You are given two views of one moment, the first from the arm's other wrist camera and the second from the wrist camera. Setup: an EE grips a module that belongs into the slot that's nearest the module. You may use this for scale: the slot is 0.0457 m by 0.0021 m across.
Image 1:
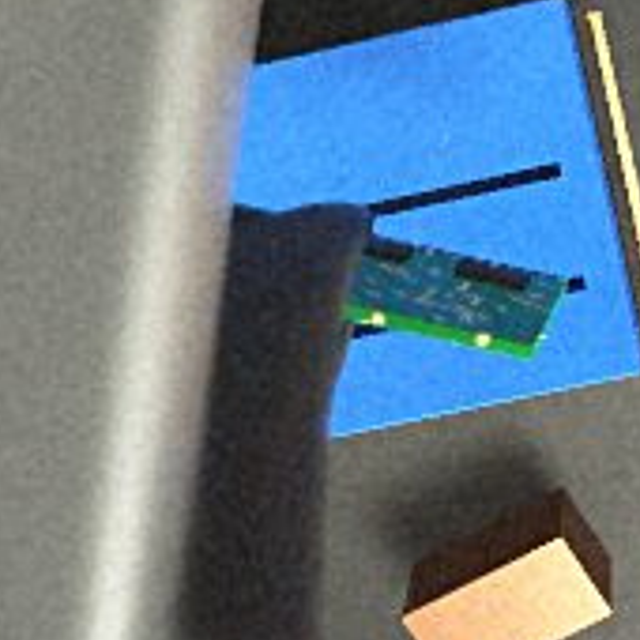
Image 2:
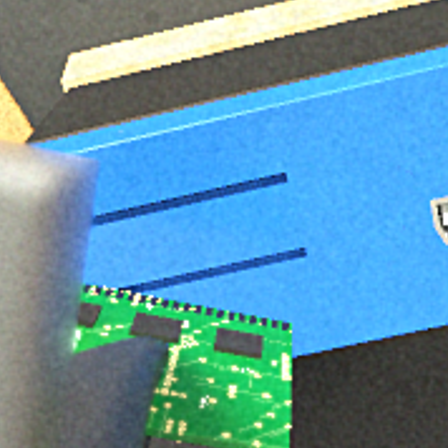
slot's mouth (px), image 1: (398, 205)
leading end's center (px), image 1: (388, 243)
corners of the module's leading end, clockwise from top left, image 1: (215, 197), (565, 277), (562, 289), (213, 209)
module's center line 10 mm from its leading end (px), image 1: (372, 253)
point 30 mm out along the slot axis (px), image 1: (348, 218)
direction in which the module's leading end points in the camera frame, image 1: [0.05, -0.13, 0.99]
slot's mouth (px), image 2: (195, 276)
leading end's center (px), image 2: (169, 303)
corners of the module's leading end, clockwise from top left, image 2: (45, 275), (290, 322), (288, 329), (45, 283)
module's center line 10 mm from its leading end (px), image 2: (162, 326)
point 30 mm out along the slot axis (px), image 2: (180, 346)
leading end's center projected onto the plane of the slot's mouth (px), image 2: (180, 259)
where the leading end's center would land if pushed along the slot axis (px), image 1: (418, 231)

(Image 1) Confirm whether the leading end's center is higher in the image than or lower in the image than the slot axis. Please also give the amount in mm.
lower, 4 mm

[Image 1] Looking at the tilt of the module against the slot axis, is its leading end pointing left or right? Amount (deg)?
left, 0.5°

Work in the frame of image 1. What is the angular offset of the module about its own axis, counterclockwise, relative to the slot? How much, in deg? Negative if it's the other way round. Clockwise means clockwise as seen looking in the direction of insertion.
-25.1

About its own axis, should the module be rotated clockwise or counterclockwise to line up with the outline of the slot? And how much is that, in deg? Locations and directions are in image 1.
counterclockwise, 25.1°

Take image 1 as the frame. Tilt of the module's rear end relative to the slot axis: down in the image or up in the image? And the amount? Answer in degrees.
down, 2.1°

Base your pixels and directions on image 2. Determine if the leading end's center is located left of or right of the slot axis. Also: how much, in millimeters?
left, 4 mm
